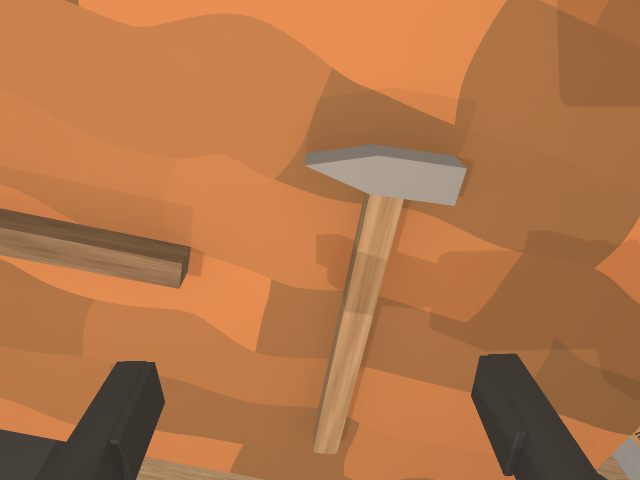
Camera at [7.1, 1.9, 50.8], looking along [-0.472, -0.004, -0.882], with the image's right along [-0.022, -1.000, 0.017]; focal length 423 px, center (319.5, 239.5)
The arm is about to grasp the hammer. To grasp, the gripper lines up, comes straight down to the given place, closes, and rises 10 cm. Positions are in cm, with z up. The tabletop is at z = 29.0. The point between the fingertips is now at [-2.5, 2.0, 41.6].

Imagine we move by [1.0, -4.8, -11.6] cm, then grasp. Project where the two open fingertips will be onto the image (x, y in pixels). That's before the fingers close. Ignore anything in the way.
[316, 198] and [493, 195]

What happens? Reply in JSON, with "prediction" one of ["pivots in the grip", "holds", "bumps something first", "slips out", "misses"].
{"prediction": "holds"}
